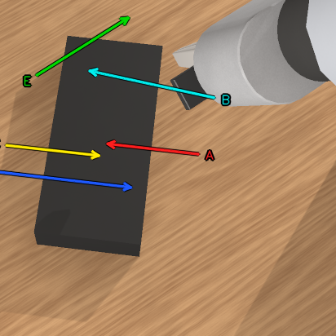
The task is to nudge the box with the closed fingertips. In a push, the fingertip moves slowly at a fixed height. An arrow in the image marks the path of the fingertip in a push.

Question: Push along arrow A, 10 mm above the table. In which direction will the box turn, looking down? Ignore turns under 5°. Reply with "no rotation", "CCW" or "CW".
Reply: no rotation
